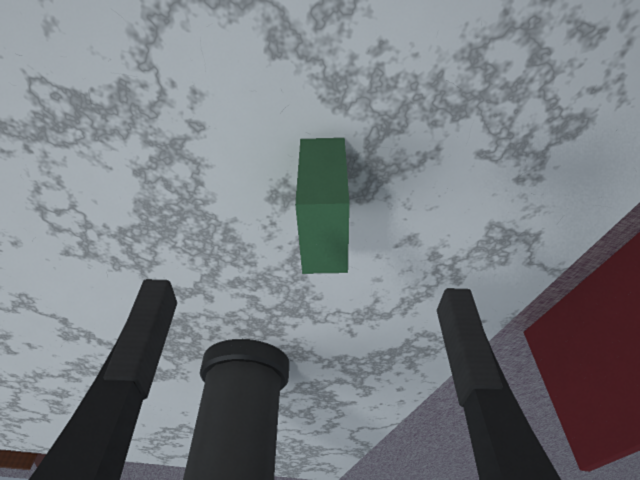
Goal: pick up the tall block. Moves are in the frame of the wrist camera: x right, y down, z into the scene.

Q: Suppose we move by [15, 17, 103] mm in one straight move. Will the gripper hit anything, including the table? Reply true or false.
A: false

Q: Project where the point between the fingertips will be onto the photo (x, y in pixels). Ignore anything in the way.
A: [342, 301]

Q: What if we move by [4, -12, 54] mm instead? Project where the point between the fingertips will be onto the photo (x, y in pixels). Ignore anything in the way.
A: [322, 247]
